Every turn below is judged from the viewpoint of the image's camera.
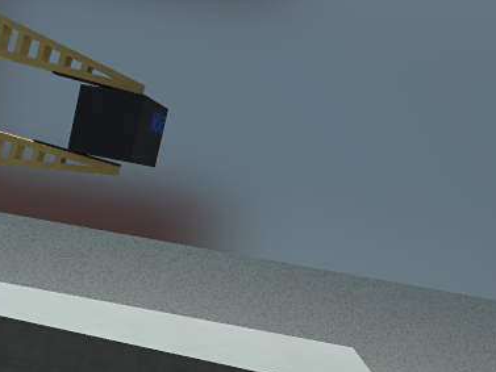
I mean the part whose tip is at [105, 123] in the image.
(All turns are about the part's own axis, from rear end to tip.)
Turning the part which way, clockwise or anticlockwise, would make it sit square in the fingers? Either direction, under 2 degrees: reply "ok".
Clockwise
